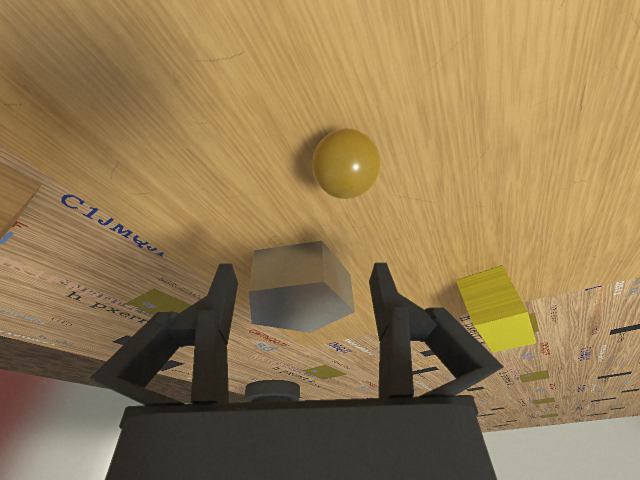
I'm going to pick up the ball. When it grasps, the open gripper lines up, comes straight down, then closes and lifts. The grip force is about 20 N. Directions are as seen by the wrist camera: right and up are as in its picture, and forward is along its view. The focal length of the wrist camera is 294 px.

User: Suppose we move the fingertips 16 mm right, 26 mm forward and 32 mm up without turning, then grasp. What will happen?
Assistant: The fingers miss it, and close on air.

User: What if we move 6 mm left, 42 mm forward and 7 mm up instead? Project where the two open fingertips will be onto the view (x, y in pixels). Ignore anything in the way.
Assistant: (245, 254) and (349, 254)

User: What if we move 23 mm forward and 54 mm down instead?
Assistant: (247, 370) and (364, 367)
